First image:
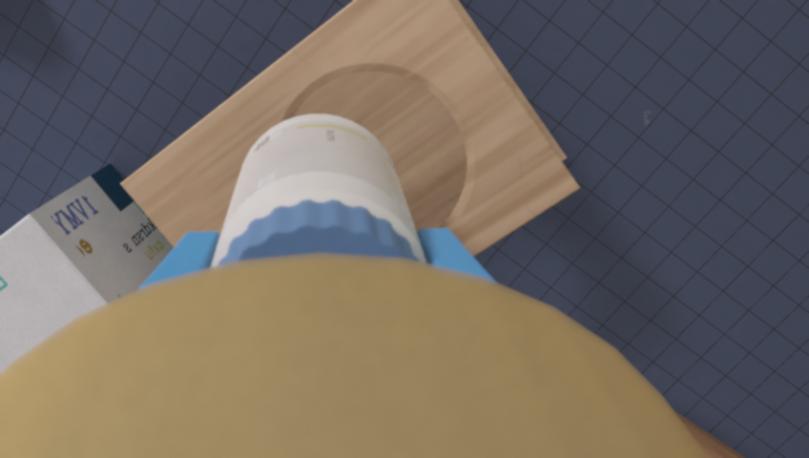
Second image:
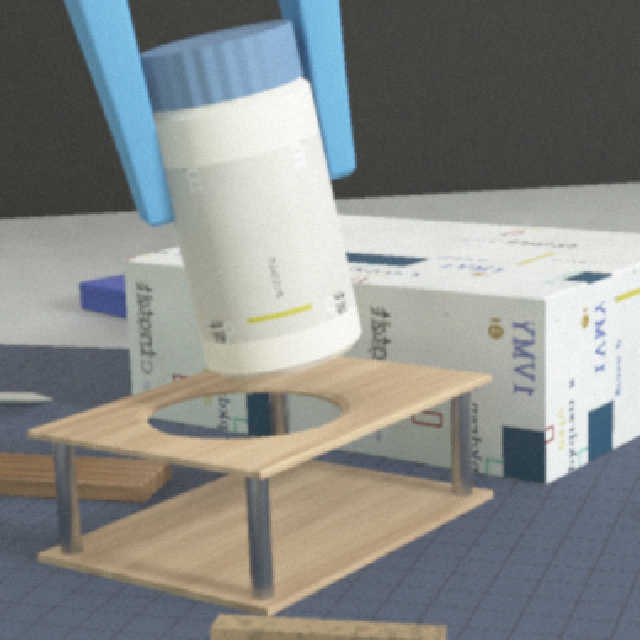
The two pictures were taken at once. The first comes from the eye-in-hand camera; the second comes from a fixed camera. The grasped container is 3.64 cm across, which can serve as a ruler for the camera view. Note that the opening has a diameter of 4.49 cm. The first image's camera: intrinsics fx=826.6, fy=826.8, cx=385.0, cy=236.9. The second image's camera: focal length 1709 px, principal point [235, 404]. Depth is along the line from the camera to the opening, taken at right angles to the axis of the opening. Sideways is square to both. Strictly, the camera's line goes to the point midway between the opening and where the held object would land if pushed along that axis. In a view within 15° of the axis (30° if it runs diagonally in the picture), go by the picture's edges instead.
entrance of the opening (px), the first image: [373, 165]
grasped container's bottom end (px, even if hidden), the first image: [318, 190]
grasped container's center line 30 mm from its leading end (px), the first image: [319, 234]
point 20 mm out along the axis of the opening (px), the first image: [363, 189]
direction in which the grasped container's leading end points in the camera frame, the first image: [-0.08, -0.34, 0.94]
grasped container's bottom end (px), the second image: [285, 354]
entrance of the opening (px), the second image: [243, 409]
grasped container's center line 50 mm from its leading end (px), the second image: [237, 143]
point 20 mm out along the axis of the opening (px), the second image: [239, 324]
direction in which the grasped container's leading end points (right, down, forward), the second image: [0.22, 0.93, 0.28]
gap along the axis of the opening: 0.011 m
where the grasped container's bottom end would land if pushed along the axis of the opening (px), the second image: [287, 401]
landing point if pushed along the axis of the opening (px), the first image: [326, 177]

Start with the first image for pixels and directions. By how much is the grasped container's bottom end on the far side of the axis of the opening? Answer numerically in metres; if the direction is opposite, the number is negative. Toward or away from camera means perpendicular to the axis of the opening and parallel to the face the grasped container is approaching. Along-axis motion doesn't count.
0.008

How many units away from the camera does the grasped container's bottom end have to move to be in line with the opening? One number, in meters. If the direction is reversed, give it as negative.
-0.008

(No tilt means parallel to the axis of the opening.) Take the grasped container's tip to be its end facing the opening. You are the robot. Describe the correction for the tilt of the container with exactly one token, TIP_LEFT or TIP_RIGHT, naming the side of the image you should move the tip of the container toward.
TIP_RIGHT

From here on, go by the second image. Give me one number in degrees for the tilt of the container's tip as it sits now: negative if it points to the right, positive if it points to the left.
-10°
